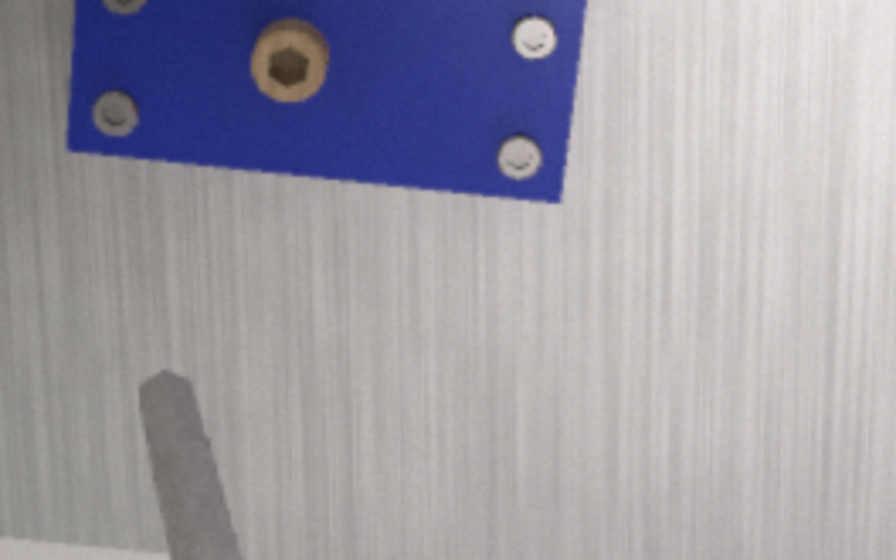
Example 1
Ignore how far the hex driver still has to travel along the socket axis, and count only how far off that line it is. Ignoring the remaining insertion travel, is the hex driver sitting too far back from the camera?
Yes.
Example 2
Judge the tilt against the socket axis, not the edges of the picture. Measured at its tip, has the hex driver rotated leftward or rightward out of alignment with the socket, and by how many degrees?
Leftward, 12.6°
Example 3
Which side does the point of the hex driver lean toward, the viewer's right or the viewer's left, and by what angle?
The viewer's left, 12.6°
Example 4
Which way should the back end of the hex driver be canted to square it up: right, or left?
It should be canted left.
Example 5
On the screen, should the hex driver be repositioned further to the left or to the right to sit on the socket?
It should be repositioned further to the right.
